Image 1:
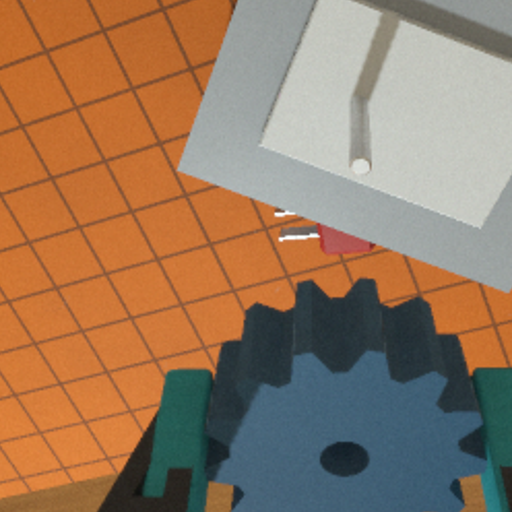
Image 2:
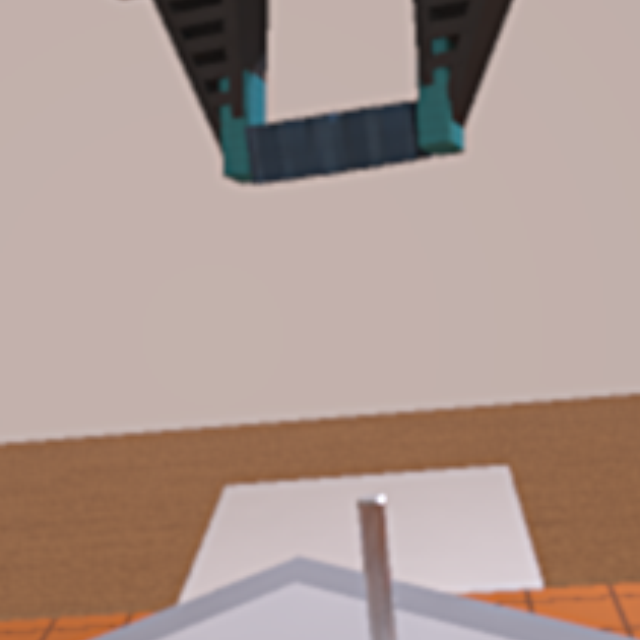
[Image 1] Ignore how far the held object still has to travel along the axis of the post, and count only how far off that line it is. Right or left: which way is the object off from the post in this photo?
It's off to the left.

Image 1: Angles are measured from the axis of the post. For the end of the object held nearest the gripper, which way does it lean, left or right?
right

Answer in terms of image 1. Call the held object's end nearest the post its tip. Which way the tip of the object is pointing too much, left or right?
It points too much to the left.

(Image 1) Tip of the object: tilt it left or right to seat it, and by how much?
Right by 3°

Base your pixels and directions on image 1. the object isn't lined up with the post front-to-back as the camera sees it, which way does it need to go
back, away from the camera
